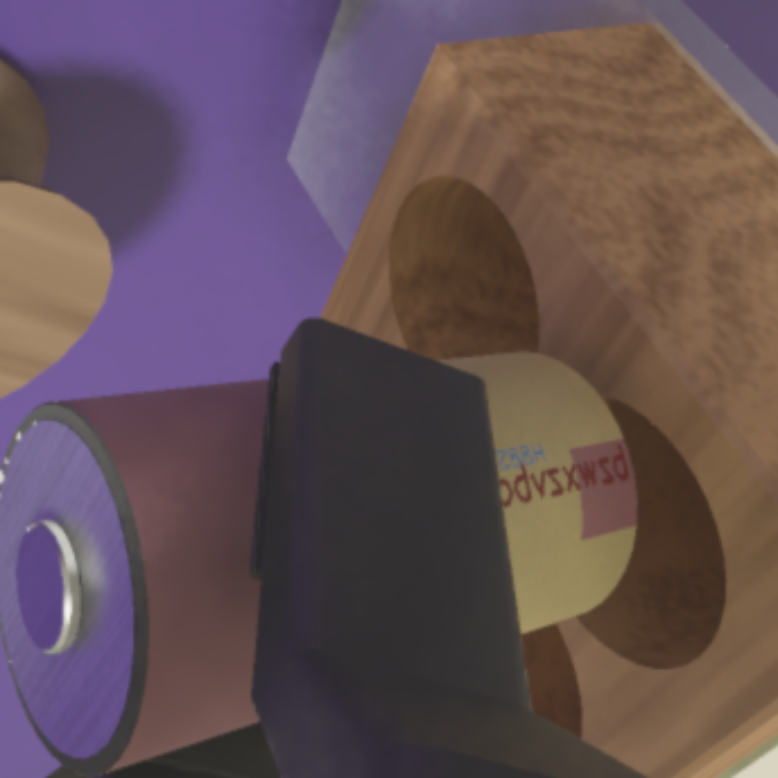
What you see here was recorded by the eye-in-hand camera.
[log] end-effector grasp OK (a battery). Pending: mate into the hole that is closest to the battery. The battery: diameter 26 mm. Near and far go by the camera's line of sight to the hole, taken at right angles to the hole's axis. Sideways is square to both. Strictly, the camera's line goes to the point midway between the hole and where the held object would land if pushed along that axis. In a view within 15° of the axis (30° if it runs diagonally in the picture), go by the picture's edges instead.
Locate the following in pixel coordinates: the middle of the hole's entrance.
(614, 529)
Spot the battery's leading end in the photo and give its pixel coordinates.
(534, 482)
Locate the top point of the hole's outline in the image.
(558, 399)
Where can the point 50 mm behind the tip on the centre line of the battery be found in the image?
(57, 584)
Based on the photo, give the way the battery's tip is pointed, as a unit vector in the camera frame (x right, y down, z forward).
[0.77, 0.01, 0.64]
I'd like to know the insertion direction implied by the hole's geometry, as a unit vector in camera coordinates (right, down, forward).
[0.83, -0.16, 0.54]
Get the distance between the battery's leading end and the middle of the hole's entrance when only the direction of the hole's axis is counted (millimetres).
5.4 mm
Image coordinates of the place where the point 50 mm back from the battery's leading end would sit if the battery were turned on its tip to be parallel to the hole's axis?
(37, 671)
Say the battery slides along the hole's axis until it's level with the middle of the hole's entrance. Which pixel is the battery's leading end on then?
(574, 467)
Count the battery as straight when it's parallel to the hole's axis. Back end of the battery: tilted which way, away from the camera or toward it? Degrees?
Toward the camera, 10°
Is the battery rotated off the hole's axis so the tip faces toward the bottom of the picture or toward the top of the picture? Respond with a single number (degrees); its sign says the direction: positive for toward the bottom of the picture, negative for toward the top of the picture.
6
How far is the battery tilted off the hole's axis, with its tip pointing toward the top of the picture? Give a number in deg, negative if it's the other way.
-6
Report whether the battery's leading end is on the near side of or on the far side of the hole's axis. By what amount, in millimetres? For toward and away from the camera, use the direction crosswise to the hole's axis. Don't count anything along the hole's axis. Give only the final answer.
Far side, 2.0 mm
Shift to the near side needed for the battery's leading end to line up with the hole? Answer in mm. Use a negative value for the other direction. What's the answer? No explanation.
2.0
